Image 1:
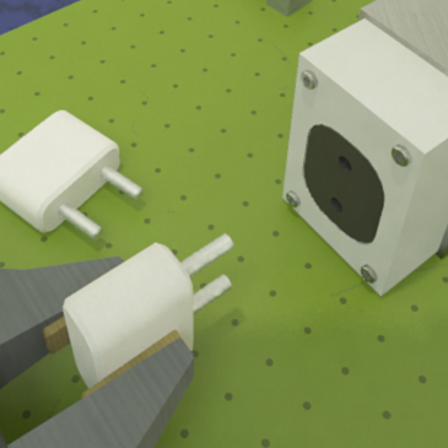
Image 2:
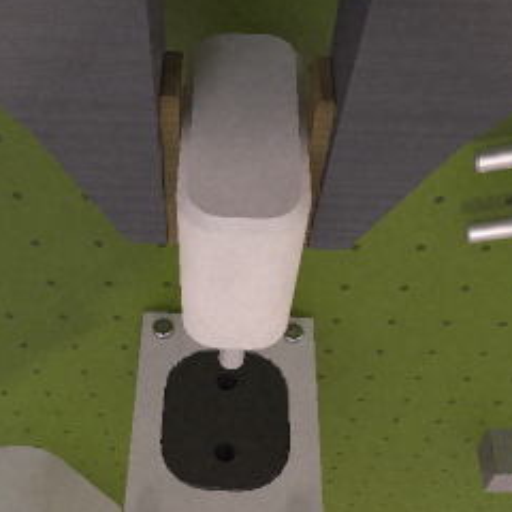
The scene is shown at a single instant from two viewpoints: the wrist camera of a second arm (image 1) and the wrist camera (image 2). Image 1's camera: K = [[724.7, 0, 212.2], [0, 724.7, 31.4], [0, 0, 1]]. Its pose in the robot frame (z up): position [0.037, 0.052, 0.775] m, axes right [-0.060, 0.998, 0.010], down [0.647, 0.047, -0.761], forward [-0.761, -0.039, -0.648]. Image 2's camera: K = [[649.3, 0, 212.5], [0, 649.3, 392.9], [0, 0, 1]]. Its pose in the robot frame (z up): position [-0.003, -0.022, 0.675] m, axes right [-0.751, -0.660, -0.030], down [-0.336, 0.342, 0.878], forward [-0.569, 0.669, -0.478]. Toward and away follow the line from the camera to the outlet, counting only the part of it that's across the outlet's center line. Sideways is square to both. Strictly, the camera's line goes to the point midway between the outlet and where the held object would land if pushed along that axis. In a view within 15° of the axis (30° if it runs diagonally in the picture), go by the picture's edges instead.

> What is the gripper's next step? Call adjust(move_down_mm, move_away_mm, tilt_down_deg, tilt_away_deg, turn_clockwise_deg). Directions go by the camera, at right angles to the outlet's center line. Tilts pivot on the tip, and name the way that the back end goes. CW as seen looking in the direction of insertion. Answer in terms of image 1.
adjust(-0.2, 0.1, 0, 0, 0)
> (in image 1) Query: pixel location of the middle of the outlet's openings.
(340, 185)
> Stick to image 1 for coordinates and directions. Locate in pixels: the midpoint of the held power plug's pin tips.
(228, 261)
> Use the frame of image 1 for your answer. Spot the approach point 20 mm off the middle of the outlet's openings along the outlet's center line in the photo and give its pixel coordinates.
(288, 220)
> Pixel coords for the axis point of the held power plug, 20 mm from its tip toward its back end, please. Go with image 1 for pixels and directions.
(166, 303)
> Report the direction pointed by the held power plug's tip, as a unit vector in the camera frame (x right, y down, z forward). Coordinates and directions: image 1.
[0.80, -0.39, 0.47]
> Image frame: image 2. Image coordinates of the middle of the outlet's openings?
(225, 415)
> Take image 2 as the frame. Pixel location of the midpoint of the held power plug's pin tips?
(232, 316)
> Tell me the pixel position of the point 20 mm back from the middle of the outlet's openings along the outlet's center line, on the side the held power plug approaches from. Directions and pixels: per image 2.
(229, 374)
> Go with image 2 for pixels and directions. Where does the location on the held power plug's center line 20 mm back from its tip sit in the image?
(236, 243)
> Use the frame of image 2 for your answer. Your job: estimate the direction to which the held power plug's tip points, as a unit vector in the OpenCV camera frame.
[-0.01, 0.48, 0.88]
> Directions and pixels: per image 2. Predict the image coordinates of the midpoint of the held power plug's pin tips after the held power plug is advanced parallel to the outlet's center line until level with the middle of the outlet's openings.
(225, 416)
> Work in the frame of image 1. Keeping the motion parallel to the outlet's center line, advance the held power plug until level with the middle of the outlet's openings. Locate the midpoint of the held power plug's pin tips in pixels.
(341, 185)
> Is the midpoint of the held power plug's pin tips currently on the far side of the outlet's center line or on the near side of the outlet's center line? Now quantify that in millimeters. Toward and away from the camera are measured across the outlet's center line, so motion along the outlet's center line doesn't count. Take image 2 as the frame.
0.0 mm
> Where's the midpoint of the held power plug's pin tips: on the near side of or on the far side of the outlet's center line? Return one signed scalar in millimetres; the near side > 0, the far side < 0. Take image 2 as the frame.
0.0
